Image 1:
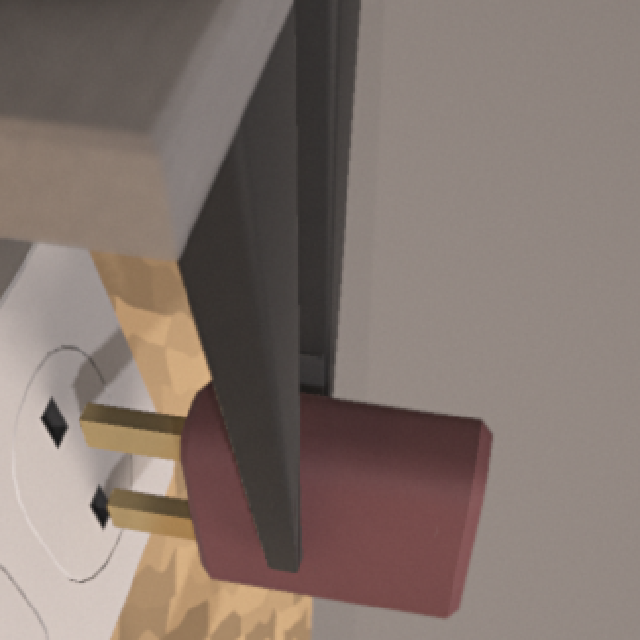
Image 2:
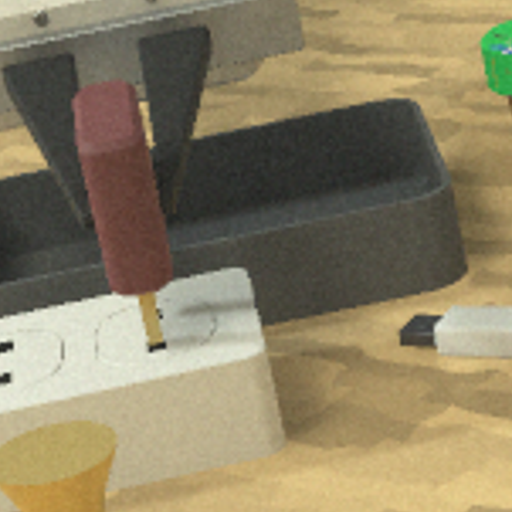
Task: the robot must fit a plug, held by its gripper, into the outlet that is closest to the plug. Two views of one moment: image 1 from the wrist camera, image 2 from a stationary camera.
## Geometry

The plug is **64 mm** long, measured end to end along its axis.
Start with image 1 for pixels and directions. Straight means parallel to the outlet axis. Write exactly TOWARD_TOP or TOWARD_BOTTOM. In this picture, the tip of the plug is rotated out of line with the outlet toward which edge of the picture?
TOWARD_TOP

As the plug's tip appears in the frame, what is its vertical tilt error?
Tip tilted up

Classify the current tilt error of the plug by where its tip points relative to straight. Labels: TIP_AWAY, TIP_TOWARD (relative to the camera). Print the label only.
TIP_TOWARD

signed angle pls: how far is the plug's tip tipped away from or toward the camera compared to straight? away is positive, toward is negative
-7°

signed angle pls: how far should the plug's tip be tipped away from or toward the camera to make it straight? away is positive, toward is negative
+7°
